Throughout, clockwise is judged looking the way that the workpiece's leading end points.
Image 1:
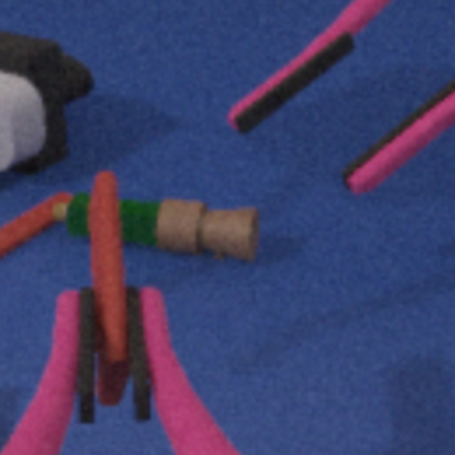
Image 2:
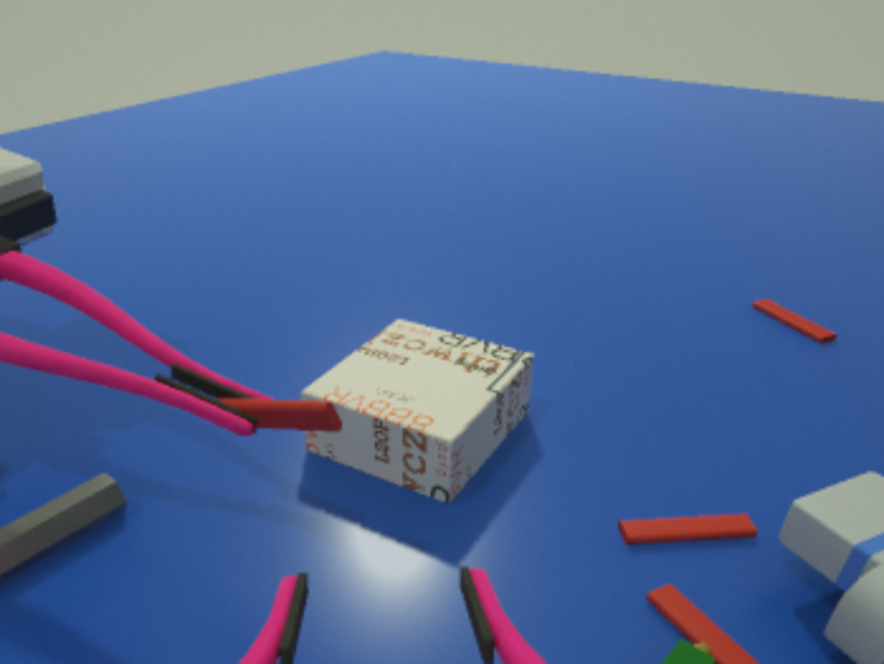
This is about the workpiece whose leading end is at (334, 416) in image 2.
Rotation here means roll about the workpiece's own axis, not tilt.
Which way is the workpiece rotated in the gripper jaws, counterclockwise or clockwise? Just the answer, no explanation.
clockwise
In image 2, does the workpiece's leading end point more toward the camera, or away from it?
toward
